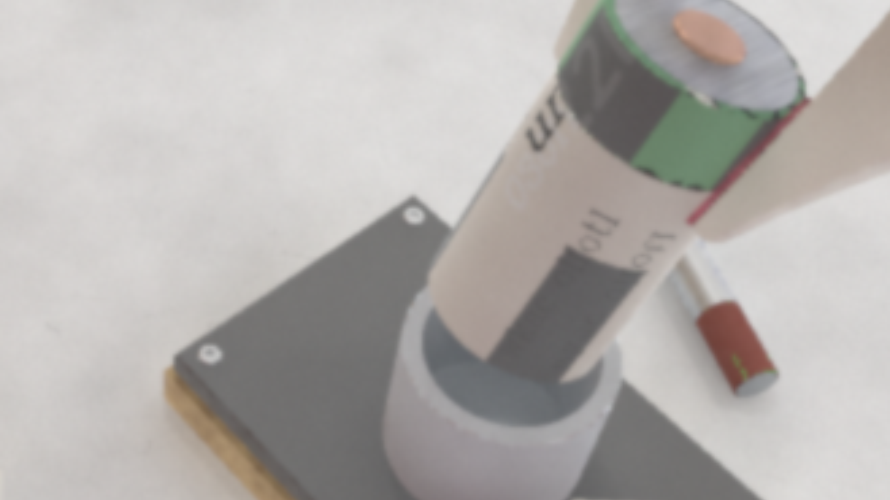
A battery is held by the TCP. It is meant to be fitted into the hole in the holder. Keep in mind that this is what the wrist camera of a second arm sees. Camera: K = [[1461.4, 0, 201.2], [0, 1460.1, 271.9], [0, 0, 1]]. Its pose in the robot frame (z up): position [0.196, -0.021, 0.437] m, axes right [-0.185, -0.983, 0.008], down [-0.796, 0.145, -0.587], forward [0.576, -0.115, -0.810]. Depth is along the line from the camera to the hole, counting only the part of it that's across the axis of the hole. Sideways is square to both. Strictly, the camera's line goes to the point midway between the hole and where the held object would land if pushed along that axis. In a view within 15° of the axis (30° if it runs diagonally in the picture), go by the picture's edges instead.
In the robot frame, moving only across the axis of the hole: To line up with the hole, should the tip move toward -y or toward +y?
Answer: -y

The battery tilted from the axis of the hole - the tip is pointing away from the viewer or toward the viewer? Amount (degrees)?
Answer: toward, 15°

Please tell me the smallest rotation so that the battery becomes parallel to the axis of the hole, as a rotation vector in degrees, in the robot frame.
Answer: [-19, -5, 0]

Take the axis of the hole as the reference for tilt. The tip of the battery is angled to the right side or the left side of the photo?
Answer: It is angled to the left side.

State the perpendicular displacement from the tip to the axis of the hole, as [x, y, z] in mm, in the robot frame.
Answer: [1.8, -3.2, 0.0]

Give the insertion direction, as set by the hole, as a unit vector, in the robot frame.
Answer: [0.00, 0.00, -1.00]

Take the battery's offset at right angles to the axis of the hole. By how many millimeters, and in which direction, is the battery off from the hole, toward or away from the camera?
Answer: 3 mm toward the camera

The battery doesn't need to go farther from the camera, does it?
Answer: Yes, it does.

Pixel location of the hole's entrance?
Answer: (511, 348)

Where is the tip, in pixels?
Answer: (513, 309)

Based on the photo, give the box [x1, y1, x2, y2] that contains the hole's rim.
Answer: [422, 275, 602, 427]

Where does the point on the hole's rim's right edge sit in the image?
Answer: (601, 377)

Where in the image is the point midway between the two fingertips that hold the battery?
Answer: (630, 145)

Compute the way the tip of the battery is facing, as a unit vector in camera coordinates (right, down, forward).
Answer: [-0.32, 0.66, 0.68]

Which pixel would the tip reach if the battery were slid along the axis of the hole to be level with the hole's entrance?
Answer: (497, 359)

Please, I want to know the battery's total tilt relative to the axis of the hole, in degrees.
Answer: 20°
